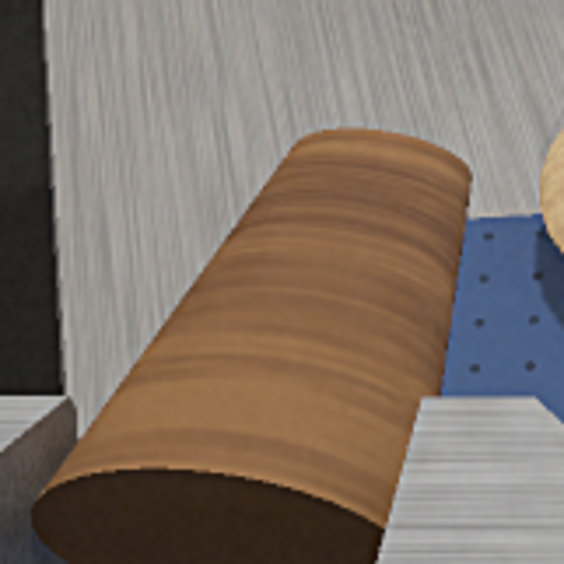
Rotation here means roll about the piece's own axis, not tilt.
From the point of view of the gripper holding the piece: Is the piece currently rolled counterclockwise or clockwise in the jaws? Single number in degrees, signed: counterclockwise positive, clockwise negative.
-9
